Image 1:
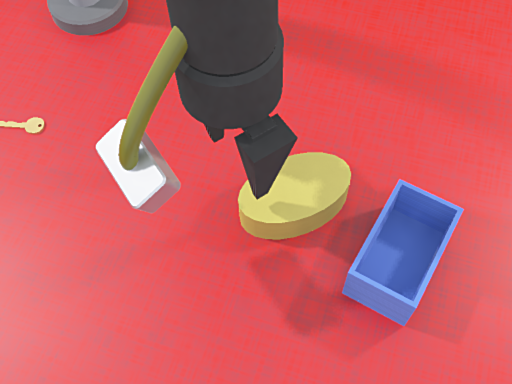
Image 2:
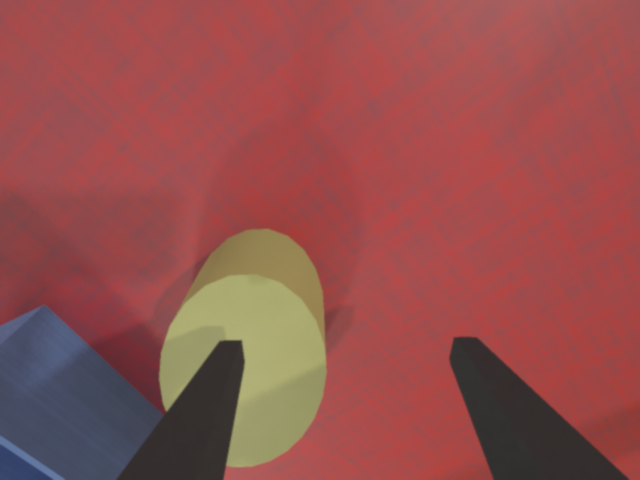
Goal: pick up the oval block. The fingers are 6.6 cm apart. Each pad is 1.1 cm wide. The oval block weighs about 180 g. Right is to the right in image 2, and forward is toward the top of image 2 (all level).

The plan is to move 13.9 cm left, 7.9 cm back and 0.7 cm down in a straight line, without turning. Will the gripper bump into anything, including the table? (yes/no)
yes
